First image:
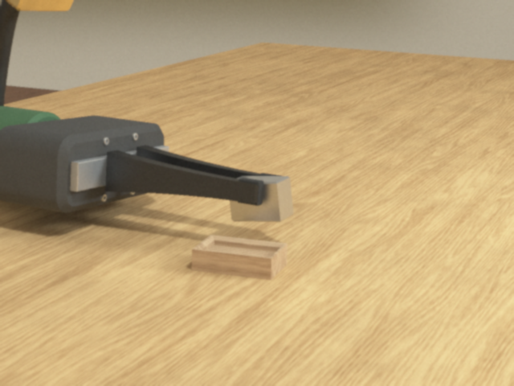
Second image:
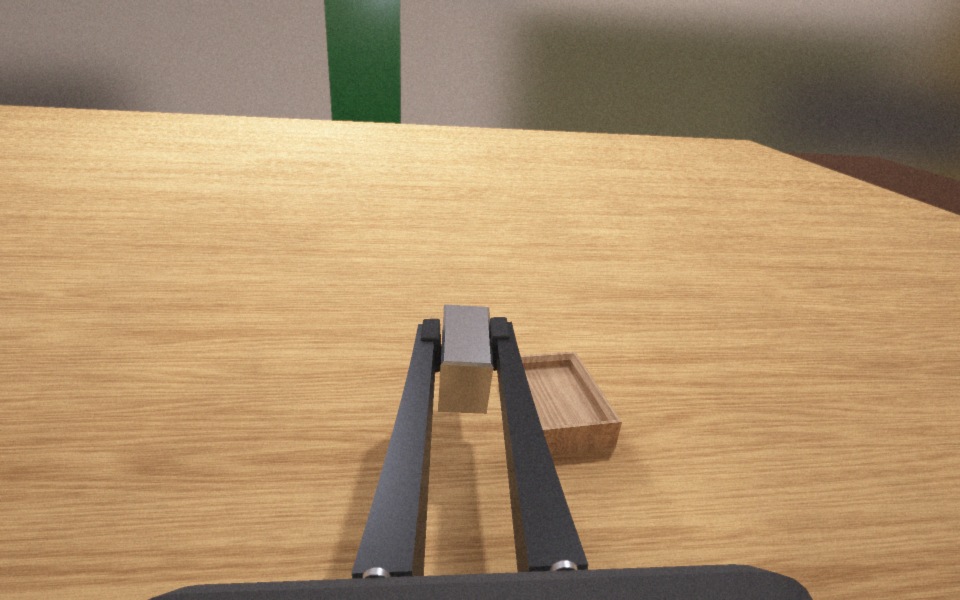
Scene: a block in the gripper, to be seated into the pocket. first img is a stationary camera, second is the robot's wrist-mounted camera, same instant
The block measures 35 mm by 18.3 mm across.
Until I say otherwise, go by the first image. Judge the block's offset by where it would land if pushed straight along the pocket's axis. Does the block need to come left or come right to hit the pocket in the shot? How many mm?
Left, 13.5 mm
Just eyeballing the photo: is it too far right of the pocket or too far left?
It's too far right.
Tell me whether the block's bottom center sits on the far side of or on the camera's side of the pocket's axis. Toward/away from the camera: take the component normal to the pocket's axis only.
far side
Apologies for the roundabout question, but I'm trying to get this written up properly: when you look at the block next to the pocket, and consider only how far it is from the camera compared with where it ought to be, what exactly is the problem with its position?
It's too far from the camera
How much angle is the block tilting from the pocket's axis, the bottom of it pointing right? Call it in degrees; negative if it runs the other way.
7
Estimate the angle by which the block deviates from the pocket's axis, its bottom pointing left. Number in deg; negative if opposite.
-7
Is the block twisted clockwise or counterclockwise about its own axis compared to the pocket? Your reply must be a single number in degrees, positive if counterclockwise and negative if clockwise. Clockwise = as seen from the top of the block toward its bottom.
-10
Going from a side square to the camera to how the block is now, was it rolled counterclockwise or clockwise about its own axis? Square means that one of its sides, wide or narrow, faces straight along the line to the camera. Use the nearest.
clockwise
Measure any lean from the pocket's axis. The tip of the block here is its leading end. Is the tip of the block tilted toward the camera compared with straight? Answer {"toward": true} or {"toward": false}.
{"toward": true}
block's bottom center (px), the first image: (262, 218)
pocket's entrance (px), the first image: (240, 246)
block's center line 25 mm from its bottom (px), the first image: (258, 180)
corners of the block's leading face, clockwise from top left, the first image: (233, 221), (246, 215), (291, 215), (280, 222)
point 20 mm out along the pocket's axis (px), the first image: (240, 214)
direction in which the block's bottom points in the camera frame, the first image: [0.10, 0.98, 0.19]
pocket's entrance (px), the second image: (560, 386)
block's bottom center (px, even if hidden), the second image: (462, 381)
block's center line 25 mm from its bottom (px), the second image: (467, 333)
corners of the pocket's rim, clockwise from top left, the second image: (517, 359), (571, 356), (610, 416), (548, 422)
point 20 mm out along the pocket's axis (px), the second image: (567, 346)
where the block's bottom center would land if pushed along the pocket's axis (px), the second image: (461, 394)
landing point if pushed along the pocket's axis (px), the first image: (262, 228)
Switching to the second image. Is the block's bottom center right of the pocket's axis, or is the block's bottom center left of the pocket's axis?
left
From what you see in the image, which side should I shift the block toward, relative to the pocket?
The right
